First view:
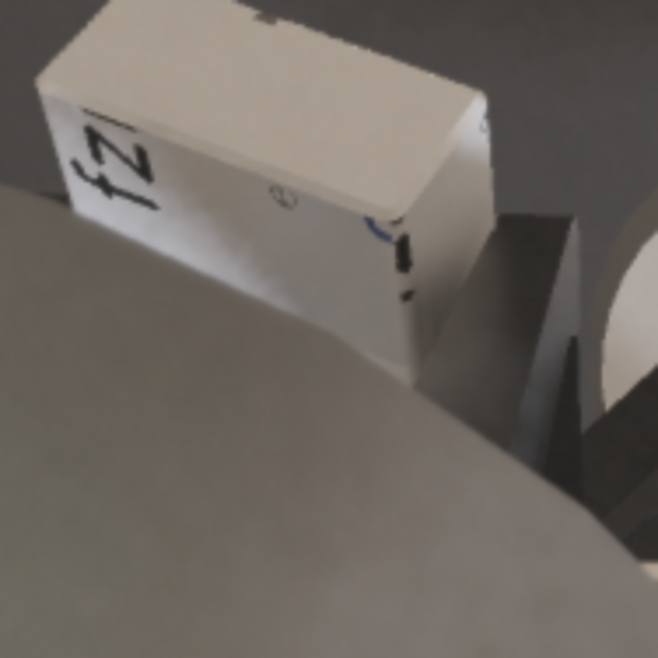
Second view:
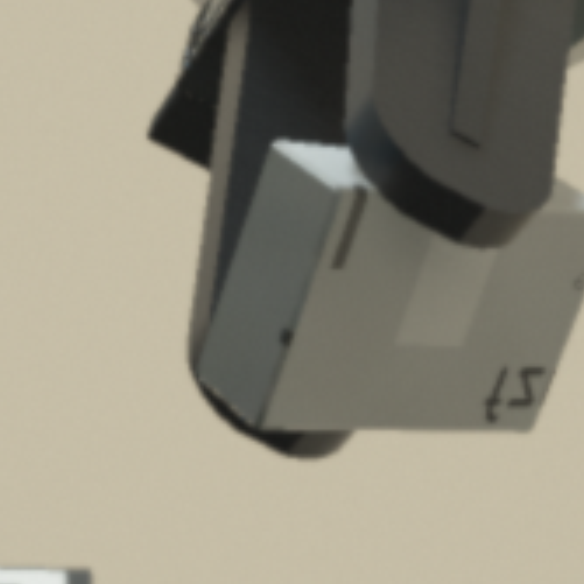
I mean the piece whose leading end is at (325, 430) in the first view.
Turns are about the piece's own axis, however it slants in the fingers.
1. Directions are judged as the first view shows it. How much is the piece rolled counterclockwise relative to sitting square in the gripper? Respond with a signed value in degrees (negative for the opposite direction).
-22.8
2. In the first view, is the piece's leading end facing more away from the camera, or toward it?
away
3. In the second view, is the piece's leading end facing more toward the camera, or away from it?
toward
